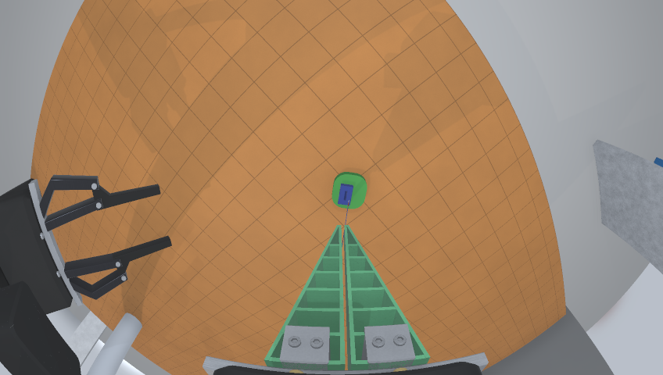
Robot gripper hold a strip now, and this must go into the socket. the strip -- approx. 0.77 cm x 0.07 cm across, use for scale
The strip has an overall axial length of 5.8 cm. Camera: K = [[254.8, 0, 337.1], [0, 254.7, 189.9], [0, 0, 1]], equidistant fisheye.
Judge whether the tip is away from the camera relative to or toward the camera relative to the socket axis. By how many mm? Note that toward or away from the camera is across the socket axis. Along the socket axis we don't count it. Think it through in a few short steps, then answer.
Tip at [348, 203], socket at [345, 195]
Gap along the axis ≈ 5.2 mm
Pushed straight in, it lands at [348, 201]
Its miss has a component of 5.5 px away from the camera
Scale that way ≈ 1.05 px/mm
Offset = 5.5 / 1.05 = 5.2 mm
Answer: away, 5.2 mm

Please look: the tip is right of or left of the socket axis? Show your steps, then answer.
Tip at [348, 203], socket at [345, 195]
Gap along the axis ≈ 5.2 mm
Pushed straight in, it lands at [348, 201]
Its miss has a component of 2.2 px right
Scale that way ≈ 1.16 px/mm
Offset = 2.2 / 1.16 = 1.9 mm
Answer: right

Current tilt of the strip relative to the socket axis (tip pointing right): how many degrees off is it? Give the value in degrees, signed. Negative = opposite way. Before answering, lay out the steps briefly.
Tip at [348, 203]
50 mm back along its center line: [342, 241]
If it were straight, that would be at [351, 236]
The difference has a component of 8.7 px left
At about 1.48 px/mm, that's 8.7 / 1.48 = 5.9 mm
Its tail end leans asin(5.9 / 50) = 7° that way, so its tip points right
Answer: 7

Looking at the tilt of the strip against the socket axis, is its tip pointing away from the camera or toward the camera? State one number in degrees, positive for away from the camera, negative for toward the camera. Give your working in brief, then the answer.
If it were straight, the strip would be seen about 26° from end-on
It's seen about 31° from end-on
Its tail end leans 31 - 26 = 5° away from the camera, so its tip points toward the camera
Answer: -5

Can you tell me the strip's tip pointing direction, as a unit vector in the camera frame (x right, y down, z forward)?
[0.11, -0.47, 0.88]

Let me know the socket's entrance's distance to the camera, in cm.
21.8 cm
